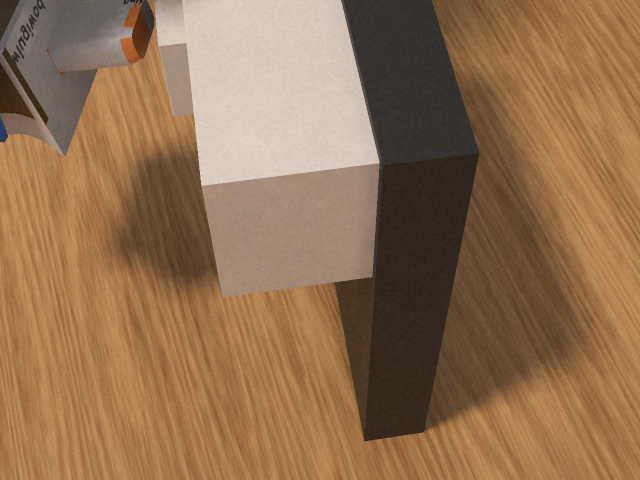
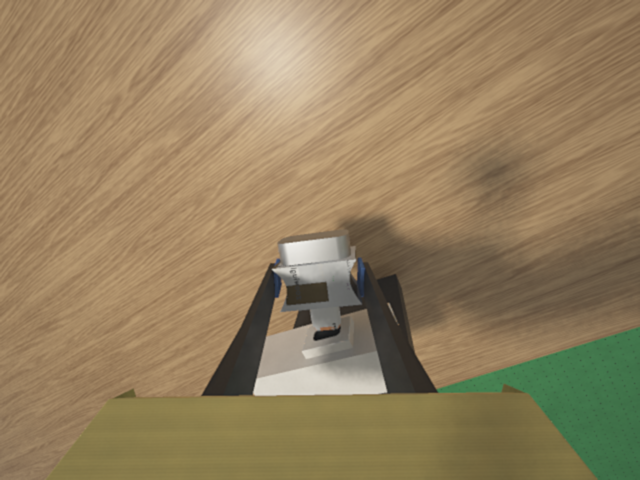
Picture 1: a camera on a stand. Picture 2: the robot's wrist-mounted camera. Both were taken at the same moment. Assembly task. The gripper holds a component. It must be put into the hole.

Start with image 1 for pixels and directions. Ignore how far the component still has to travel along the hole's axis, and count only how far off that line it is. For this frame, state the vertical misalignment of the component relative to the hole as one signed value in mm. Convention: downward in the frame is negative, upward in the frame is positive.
+1.4 mm

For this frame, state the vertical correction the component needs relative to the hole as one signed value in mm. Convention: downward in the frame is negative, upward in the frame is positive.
-1.4 mm

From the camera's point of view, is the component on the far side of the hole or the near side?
The far side

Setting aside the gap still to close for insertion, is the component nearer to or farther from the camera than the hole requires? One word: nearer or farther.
farther

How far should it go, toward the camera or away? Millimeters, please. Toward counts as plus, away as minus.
+2.0 mm

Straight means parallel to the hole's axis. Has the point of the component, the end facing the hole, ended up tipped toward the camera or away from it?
Toward the camera
